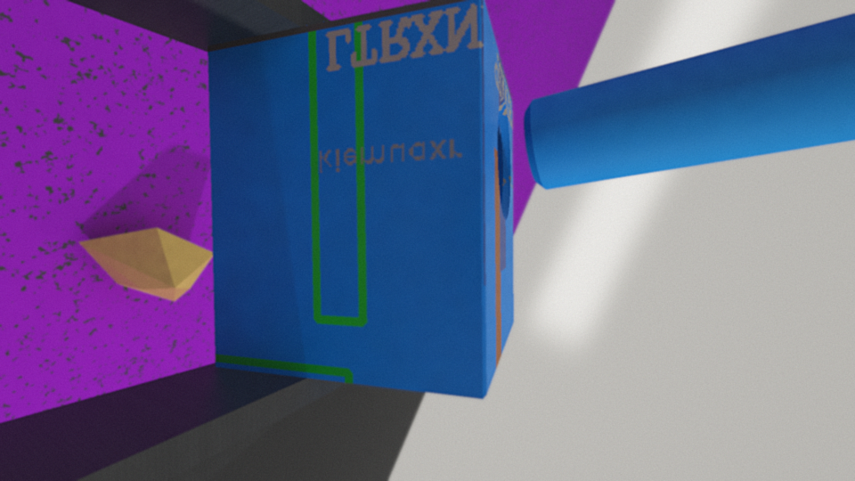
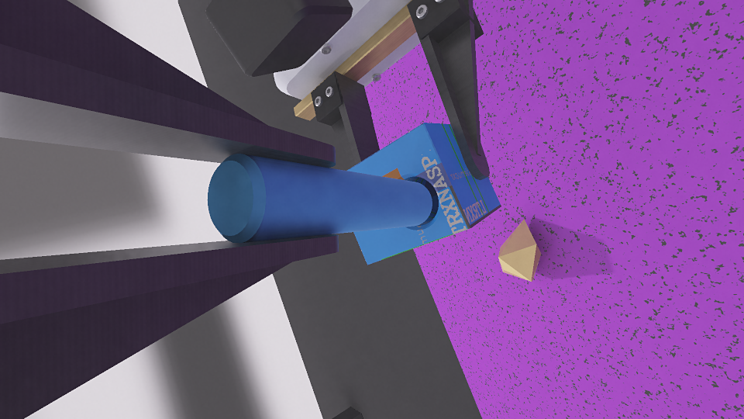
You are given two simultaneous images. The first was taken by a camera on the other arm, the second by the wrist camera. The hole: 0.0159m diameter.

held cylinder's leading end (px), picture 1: x=532, y=147
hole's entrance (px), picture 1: x=505, y=160
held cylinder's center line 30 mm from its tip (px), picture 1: x=797, y=90
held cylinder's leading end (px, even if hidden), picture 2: x=413, y=204
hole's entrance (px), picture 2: x=413, y=202
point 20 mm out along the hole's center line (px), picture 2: x=378, y=214
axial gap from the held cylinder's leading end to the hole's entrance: 4.0 mm
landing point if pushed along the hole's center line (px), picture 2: x=419, y=201
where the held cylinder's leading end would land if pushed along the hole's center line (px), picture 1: x=505, y=149
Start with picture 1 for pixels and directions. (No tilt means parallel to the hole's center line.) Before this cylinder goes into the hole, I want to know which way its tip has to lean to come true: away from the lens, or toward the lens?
Toward the lens
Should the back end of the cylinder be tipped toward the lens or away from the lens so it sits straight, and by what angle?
Away from the lens, 8°
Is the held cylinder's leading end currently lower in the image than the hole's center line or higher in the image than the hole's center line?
higher
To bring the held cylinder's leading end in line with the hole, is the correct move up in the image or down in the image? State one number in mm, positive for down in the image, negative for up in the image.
1.7
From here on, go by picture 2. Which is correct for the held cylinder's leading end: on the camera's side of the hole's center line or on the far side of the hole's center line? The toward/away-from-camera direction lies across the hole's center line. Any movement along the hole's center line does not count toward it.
camera's side
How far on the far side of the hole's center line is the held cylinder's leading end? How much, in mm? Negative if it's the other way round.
-1.9
